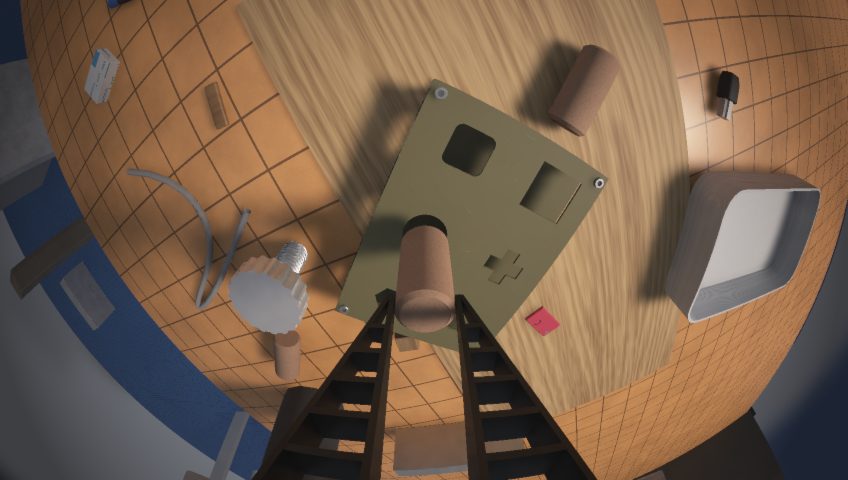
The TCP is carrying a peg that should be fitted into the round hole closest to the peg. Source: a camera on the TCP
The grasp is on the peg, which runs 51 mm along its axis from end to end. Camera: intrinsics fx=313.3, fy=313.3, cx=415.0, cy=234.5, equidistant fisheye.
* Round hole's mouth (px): (424, 235)
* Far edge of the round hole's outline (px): (424, 254)
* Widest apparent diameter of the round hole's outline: 45 px
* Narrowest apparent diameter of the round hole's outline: 39 px
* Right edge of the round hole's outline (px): (447, 234)
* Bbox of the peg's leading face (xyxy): [405, 227, 444, 259]
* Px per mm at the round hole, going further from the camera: 1.6
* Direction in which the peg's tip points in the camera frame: [0.02, -0.53, 0.85]
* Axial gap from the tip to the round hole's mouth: 0.012 m
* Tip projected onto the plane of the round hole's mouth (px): (424, 233)
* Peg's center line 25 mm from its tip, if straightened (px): (424, 271)
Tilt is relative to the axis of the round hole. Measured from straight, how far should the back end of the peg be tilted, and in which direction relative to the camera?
4°, toward the camera
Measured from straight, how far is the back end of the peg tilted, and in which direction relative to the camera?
4°, away from the camera
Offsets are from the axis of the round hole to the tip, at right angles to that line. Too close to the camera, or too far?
Too close.
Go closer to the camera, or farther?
Farther.
